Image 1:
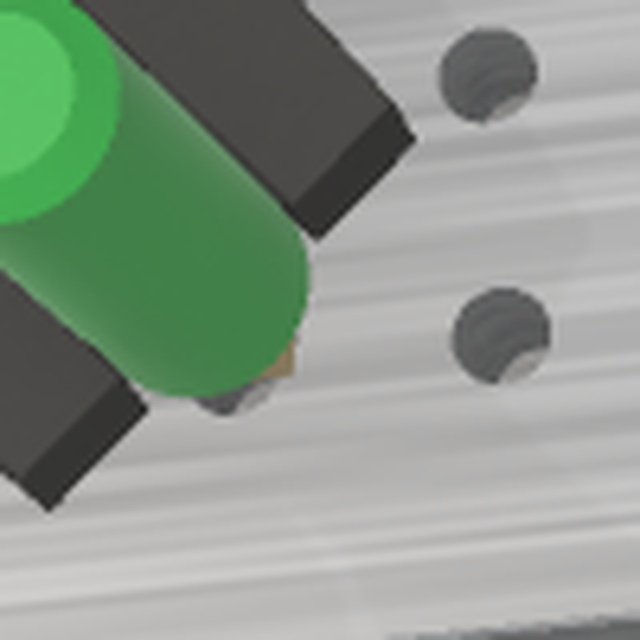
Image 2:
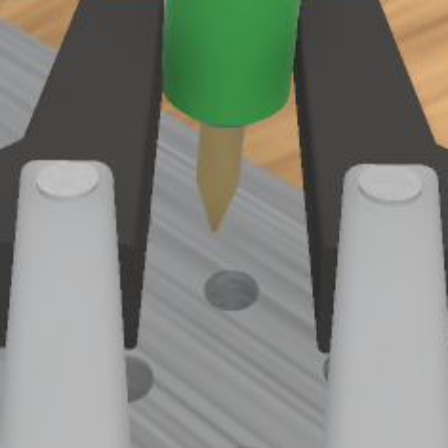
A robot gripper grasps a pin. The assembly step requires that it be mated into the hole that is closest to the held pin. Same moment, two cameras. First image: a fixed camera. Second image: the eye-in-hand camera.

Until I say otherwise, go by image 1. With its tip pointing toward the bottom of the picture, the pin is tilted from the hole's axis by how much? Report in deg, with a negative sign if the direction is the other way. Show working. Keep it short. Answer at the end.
Tip at (289, 370)
50 mm back along its center line: (47, 146)
If it were straight, that would be at (85, 105)
The difference has a component of 37.0 px toward the bottom of the picture
At about 17.32 px/mm, that's 37.0 / 17.32 = 2.1 mm
Its tail end leans asin(2.1 / 50) = 2° that way, so its tip points toward the top of the picture
Answer: -2
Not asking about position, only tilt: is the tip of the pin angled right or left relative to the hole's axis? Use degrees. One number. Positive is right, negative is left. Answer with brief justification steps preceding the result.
Tip at (289, 370)
50 mm back along its center line: (47, 146)
If it were straight, that would be at (85, 105)
The difference has a component of 39.4 px left
At about 17.87 px/mm, that's 39.4 / 17.87 = 2.2 mm
Its tail end leans asin(2.2 / 50) = 3° that way, so its tip points right
Answer: 3
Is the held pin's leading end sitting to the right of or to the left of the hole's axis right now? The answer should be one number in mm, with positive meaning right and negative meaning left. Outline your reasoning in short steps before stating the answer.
Tip at (289, 370), hole at (231, 367)
Gap along the axis ≈ 4.5 mm
Pushed straight in, it lands at (306, 392)
Its miss has a component of 74.1 px right
Scale that way ≈ 16.48 px/mm
Offset = 74.1 / 16.48 = 4.5 mm
Answer: 4.5
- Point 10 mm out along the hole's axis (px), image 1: (192, 318)
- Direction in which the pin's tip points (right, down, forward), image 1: [0.34, 0.22, 0.91]
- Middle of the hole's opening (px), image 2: (231, 290)
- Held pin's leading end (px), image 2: (213, 229)
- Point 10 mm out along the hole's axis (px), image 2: (231, 220)
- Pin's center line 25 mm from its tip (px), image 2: (228, 42)
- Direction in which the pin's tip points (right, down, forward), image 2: [-0.05, 0.87, 0.49]
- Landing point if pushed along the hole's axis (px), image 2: (213, 260)
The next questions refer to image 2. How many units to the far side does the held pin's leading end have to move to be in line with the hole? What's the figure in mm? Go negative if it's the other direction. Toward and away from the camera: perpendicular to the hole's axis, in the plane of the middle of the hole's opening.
-4.5
